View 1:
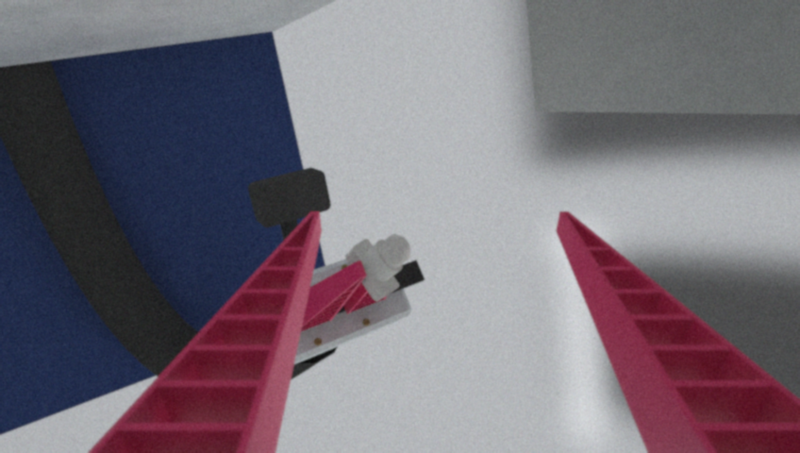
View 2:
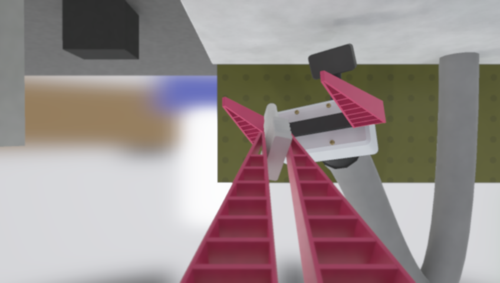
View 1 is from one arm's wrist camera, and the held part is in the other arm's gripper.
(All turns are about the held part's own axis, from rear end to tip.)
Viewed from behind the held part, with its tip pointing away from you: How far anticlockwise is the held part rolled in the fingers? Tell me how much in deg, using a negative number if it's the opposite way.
-13.5
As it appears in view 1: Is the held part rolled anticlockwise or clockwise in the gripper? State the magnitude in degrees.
13.5° anticlockwise
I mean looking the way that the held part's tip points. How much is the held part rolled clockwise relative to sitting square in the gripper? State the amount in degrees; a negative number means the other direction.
13.5
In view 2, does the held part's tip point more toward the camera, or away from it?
away
